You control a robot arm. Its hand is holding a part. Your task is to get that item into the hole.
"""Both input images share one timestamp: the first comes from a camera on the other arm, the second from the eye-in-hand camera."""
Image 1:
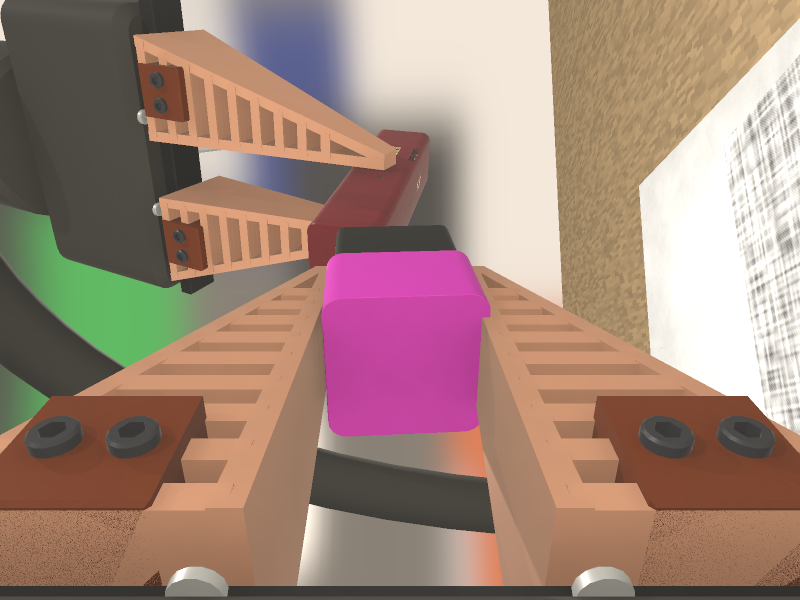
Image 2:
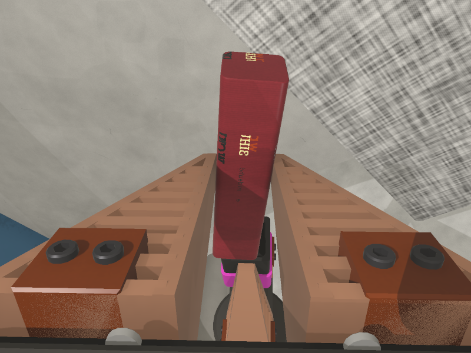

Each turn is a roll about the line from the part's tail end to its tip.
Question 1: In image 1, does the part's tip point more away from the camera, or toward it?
toward
